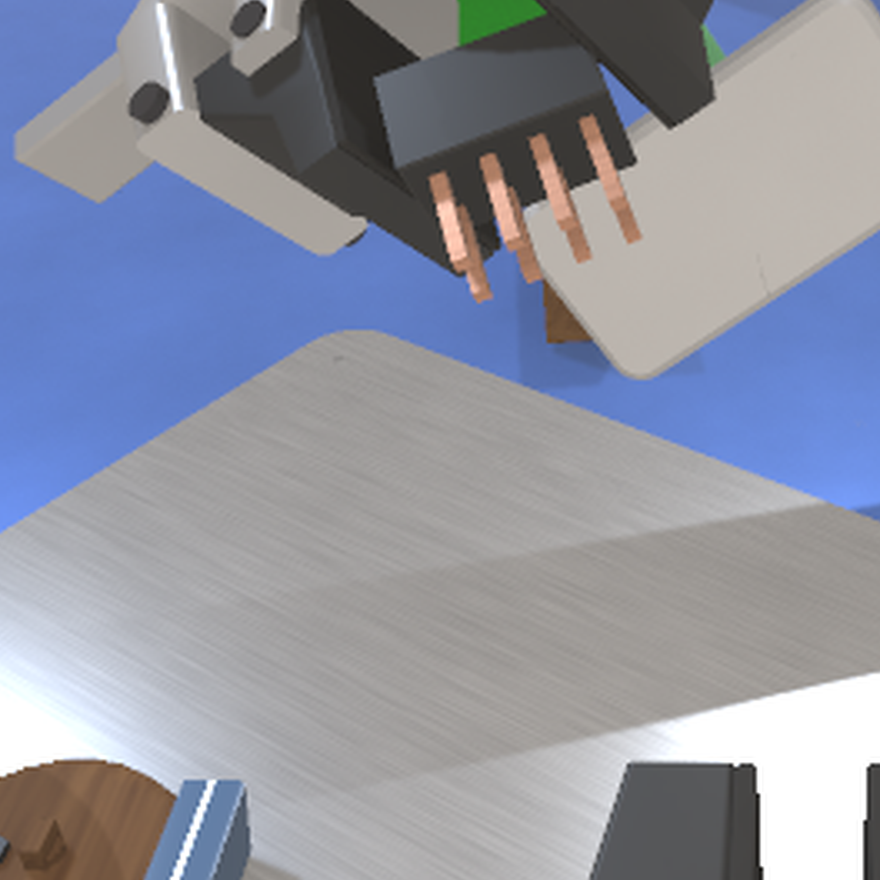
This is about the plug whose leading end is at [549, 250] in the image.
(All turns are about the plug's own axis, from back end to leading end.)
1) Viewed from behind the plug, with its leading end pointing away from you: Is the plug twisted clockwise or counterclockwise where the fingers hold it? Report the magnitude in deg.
Counterclockwise, 19.3°
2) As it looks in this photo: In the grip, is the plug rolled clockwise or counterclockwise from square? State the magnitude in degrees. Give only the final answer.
Clockwise, 19.3°
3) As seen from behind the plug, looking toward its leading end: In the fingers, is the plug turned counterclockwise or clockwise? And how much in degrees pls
Counterclockwise, 19.3°
